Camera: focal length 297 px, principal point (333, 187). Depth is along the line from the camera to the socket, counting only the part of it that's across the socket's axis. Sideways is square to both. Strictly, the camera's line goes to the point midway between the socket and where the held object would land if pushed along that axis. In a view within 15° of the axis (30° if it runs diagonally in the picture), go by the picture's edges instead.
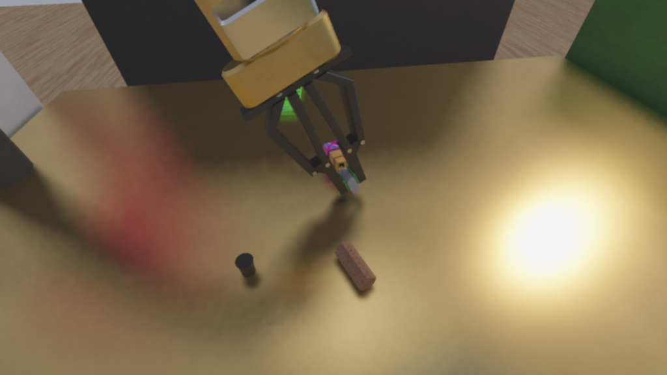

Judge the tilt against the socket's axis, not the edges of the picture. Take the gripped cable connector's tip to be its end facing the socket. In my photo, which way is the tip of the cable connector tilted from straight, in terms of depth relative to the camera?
Away from the camera
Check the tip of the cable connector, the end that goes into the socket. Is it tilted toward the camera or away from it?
Away from it
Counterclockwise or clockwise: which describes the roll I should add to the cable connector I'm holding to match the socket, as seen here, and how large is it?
Clockwise, 21°.
